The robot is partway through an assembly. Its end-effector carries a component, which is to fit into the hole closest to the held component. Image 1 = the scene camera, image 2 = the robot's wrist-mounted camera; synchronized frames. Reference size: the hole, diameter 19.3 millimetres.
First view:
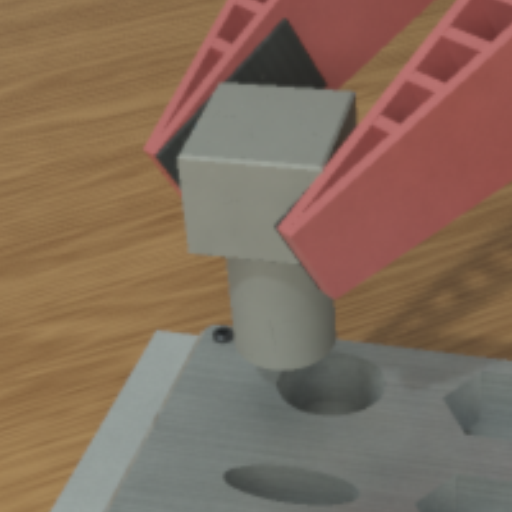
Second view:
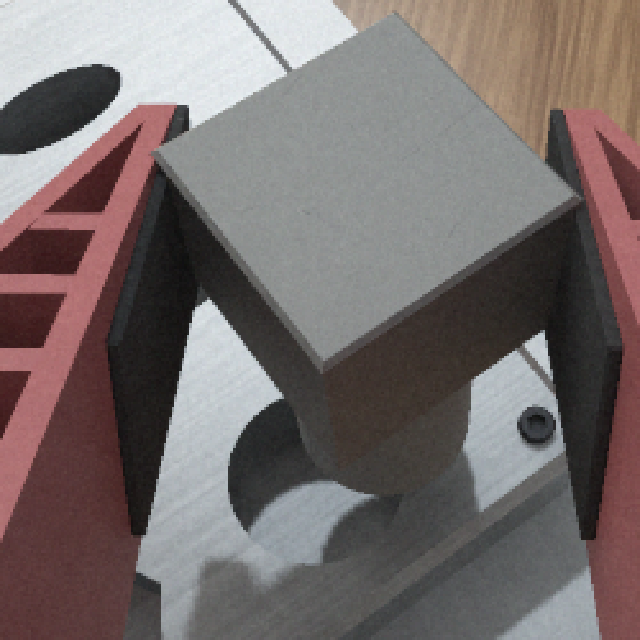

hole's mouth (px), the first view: (331, 383)
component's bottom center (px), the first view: (285, 337)
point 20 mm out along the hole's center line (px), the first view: (330, 287)
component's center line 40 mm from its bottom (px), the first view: (270, 145)
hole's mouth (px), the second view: (316, 474)
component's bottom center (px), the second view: (384, 413)
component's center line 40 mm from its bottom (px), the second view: (364, 204)
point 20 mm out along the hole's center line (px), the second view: (308, 415)
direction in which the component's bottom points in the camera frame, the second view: [0.04, 0.53, 0.85]
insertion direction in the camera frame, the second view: [-0.01, 0.46, 0.89]
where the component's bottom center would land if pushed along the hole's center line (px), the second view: (383, 437)
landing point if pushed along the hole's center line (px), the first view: (286, 374)
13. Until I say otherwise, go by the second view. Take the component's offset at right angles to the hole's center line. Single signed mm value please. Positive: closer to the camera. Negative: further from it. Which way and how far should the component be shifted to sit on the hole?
3.9
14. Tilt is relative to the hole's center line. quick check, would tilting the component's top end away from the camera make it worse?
yes
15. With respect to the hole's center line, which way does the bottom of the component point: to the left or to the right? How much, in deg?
right, 3°
